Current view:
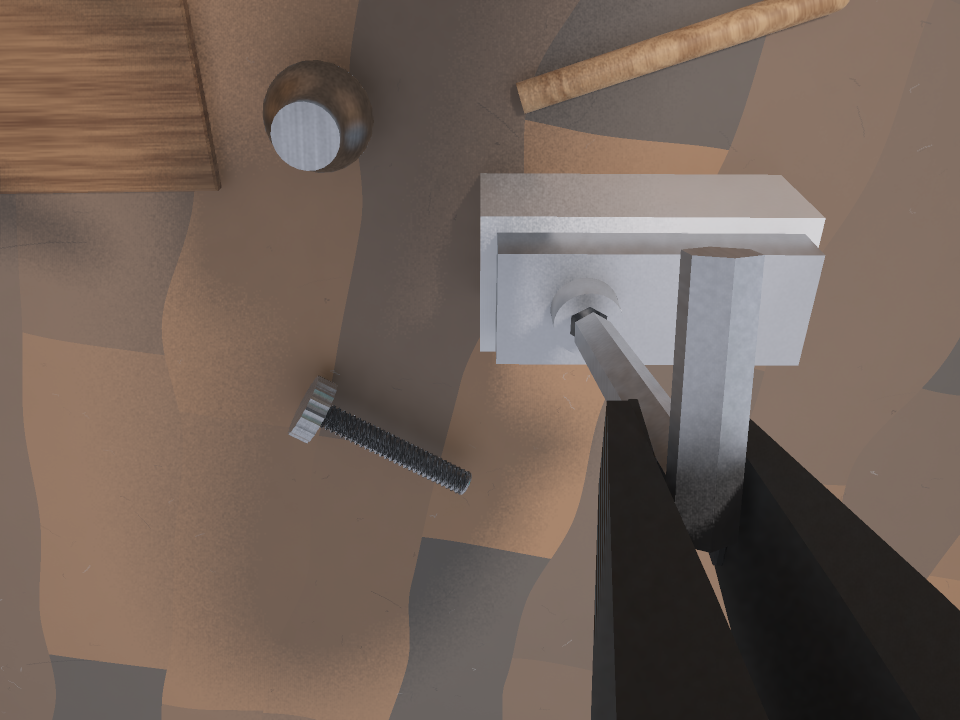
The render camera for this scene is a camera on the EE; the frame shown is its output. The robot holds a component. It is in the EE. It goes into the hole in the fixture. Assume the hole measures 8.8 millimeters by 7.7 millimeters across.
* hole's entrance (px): (588, 325)
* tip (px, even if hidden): (592, 331)
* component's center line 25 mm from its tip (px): (614, 365)
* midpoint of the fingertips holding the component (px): (660, 438)
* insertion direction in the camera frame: [0.00, -0.51, 0.86]
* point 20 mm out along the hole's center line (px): (600, 374)
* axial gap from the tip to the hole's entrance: 5.8 mm
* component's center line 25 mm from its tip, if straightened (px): (608, 398)
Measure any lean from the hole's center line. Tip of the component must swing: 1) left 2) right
2
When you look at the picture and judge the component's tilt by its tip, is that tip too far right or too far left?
The tip is too far left.
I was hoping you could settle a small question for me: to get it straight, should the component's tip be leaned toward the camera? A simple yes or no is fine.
Yes
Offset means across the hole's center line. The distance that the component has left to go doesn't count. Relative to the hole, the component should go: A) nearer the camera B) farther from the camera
B
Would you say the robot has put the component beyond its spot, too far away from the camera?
No
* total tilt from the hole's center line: 15.1°
